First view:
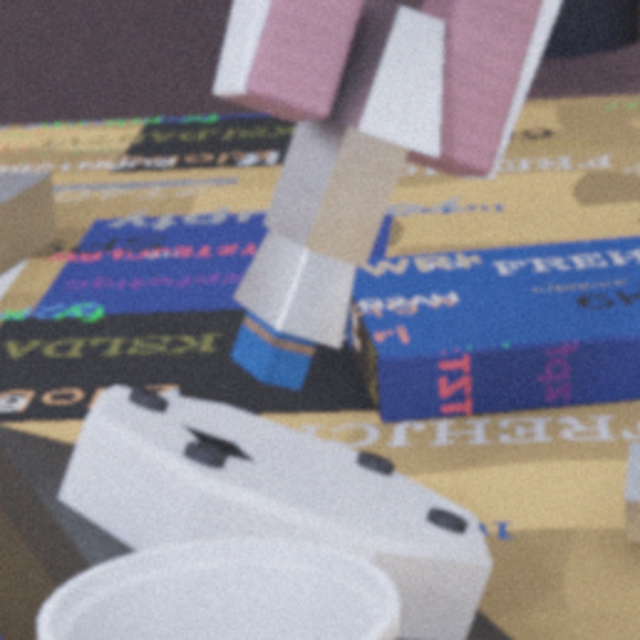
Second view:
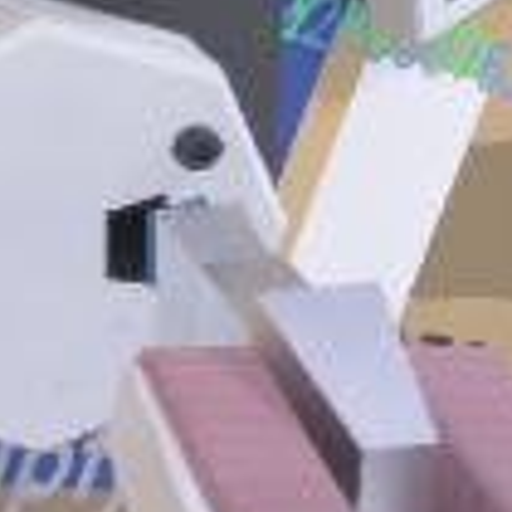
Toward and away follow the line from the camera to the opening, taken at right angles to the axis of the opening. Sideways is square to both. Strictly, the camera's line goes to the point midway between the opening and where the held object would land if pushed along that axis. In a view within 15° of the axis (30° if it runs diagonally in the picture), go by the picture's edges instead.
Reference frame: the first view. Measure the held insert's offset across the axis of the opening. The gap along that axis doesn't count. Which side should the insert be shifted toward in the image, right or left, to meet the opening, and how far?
Left, 2.4 mm

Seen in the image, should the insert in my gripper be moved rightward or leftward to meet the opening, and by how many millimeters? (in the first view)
Leftward, 2.4 mm

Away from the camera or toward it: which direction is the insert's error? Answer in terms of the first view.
Toward the camera.

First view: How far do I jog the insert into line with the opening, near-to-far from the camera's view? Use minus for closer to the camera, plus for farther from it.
+5.4 mm
